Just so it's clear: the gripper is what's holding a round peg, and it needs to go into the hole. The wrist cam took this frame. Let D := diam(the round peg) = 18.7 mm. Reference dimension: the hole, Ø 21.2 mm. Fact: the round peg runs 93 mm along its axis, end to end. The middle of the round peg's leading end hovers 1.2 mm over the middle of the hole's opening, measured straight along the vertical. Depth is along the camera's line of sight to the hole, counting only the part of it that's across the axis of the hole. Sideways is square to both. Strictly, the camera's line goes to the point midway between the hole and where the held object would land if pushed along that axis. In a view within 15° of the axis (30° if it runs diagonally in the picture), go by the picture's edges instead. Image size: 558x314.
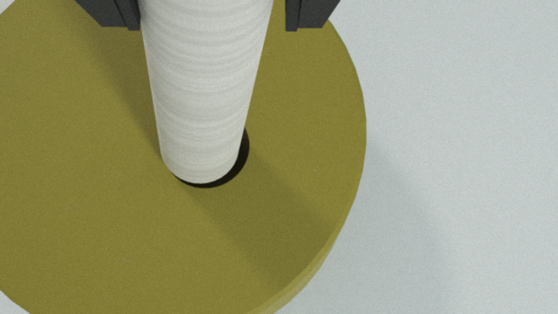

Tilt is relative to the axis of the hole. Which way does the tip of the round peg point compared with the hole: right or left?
Left
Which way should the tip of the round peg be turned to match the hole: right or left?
Right
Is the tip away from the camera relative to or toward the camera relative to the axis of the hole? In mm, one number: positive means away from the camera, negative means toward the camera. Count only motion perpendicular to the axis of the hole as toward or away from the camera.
-0.2
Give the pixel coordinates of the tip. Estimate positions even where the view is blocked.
[199, 147]
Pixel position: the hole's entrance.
[206, 146]
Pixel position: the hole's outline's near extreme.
[222, 184]
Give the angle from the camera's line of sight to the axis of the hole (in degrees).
19
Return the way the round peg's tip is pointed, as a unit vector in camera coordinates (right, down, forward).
[-0.13, 0.29, 0.95]
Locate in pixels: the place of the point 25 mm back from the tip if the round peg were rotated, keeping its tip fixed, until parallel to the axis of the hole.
[183, 111]
